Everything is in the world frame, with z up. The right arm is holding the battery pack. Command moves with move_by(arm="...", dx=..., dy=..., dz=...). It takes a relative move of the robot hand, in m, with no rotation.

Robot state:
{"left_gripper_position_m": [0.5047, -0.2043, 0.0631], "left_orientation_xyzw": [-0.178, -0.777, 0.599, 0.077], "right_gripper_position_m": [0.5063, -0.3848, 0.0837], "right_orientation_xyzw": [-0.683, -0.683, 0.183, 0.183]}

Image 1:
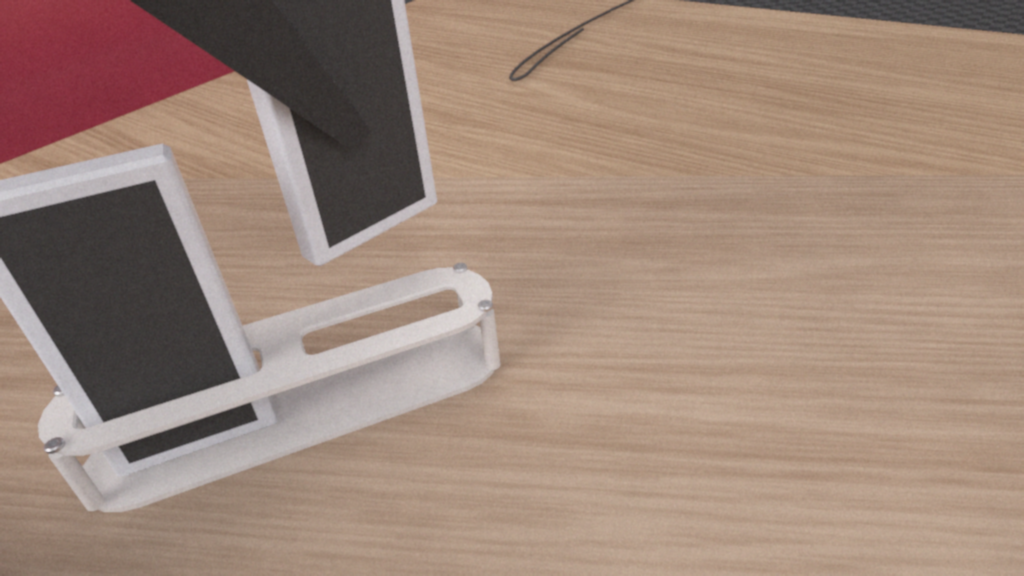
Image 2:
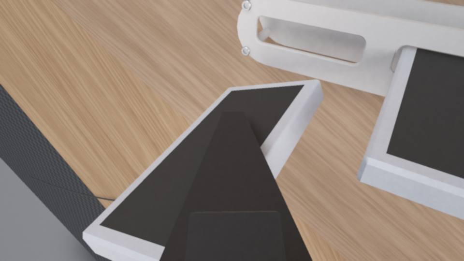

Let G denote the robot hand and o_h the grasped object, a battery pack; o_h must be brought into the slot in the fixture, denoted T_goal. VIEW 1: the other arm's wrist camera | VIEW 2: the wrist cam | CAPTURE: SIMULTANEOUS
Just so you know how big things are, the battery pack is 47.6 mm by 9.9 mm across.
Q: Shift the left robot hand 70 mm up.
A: move_by(arm="left", dx=0.0000, dy=0.0000, dz=0.0700)
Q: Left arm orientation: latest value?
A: [-0.178, -0.777, 0.599, 0.077]
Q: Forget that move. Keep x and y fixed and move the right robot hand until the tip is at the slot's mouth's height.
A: move_by(arm="right", dx=0.0000, dy=0.0000, dz=-0.0211)
